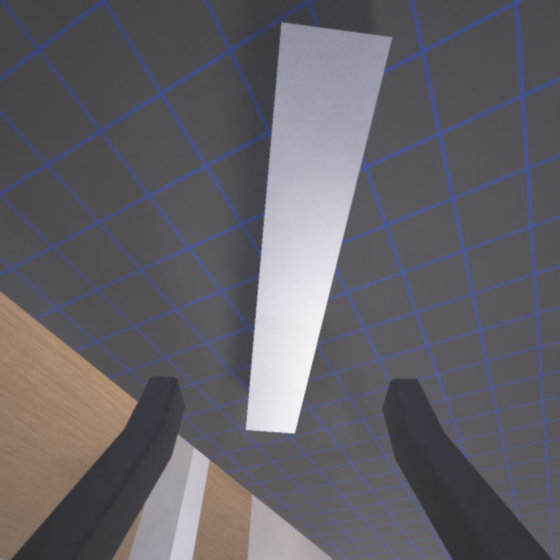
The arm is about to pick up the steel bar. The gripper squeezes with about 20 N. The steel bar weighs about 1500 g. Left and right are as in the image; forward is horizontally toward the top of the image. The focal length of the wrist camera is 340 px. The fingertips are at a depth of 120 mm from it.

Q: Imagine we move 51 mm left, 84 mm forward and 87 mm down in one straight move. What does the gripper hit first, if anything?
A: The steel bar

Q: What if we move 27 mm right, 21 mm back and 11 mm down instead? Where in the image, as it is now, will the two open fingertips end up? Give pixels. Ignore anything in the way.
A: (261, 402) and (435, 403)

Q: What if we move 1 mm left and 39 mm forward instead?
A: (153, 312) and (406, 313)

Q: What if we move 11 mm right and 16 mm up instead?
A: (202, 437) and (431, 439)

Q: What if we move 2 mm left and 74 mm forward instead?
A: (117, 193) and (440, 194)

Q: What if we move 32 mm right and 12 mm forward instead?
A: (270, 371) and (489, 373)

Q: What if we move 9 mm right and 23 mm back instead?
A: (214, 429) and (397, 431)

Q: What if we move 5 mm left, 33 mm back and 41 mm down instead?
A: (202, 363) and (344, 364)

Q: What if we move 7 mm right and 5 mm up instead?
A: (197, 407) and (409, 409)
